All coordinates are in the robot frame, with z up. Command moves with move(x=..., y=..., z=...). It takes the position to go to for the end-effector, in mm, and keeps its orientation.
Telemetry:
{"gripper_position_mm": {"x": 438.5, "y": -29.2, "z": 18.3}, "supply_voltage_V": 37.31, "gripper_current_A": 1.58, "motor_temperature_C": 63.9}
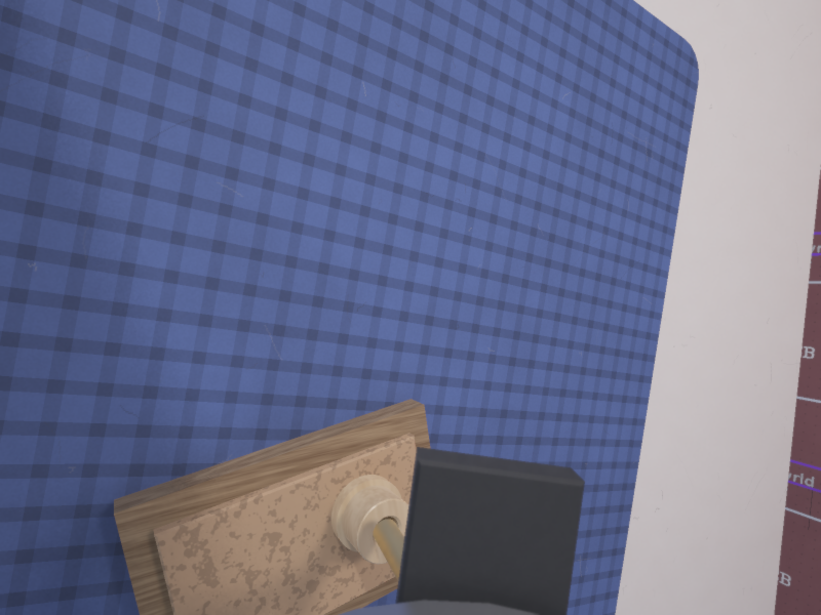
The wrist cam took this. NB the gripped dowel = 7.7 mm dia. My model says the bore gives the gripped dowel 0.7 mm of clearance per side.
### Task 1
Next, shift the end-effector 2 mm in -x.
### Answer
move(x=436.5, y=-29.2, z=18.3)
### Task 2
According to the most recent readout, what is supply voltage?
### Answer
37.31 V
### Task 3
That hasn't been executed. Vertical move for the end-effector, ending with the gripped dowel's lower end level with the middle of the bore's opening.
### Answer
move(x=438.5, y=-29.2, z=12.8)
